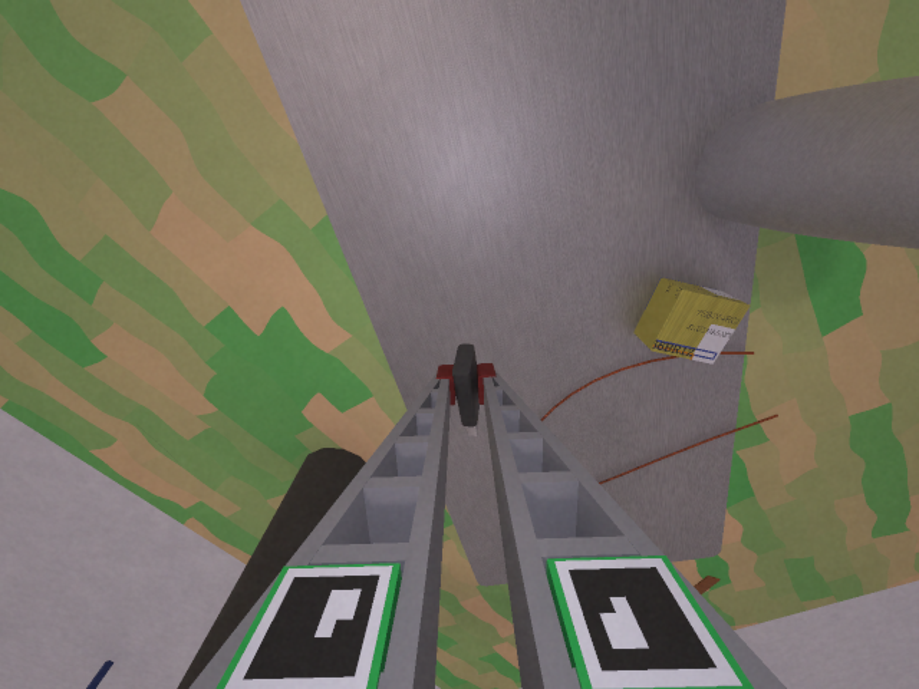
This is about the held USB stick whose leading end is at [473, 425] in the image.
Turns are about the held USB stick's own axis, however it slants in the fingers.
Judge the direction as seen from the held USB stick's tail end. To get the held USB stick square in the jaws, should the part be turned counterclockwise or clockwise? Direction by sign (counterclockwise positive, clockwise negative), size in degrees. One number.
10
